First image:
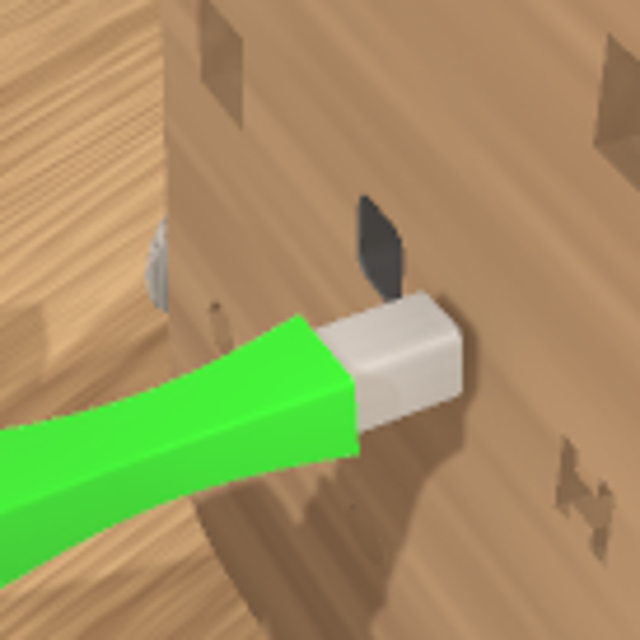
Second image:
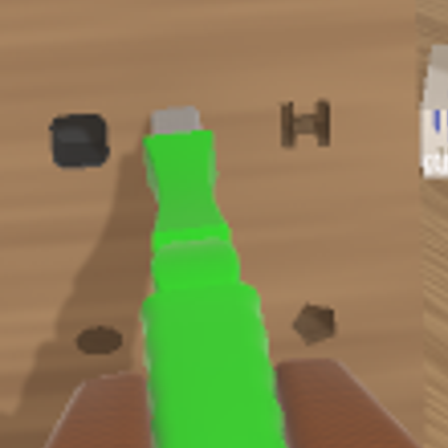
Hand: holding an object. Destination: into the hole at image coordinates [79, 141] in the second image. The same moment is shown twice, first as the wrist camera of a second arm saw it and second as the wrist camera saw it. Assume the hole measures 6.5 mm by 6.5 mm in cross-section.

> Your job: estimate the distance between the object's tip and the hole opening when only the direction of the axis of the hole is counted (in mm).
1.4
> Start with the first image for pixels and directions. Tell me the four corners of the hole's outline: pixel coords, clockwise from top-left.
x=360, y=188, x=403, y=240, x=399, y=316, x=357, y=264
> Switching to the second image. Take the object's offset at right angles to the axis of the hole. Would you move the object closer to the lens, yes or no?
No
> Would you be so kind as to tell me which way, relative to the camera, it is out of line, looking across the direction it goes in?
Toward the camera
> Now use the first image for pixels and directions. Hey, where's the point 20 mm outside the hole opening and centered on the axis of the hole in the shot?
x=106, y=326
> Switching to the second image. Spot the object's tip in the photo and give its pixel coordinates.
x=176, y=129
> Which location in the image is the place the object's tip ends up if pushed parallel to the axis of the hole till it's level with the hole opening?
x=176, y=124
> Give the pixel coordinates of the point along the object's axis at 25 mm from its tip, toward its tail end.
x=189, y=224
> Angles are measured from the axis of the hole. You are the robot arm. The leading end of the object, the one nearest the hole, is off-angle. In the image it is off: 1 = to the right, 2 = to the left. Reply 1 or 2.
2
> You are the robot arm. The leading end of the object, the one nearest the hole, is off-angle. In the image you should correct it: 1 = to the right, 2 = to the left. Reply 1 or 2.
1
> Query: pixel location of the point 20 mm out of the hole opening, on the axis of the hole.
x=75, y=205
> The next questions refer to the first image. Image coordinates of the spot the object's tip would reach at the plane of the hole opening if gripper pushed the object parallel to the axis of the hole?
x=462, y=336
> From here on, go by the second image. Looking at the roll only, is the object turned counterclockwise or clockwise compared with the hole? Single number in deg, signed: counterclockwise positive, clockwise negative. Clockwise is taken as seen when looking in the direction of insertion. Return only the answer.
2
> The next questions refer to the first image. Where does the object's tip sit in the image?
x=442, y=342
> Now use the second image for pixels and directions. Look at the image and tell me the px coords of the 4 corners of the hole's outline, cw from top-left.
x=50, y=118, x=104, y=114, x=108, y=164, x=55, y=168
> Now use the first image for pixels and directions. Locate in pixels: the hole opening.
x=379, y=252
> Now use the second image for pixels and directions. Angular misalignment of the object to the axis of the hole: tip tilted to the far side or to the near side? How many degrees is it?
4° to the near side
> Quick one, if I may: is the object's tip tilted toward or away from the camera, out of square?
Toward
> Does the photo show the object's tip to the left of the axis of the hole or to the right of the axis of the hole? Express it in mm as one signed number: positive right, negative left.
11.5
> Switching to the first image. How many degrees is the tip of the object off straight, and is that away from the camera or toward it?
2°, toward the camera
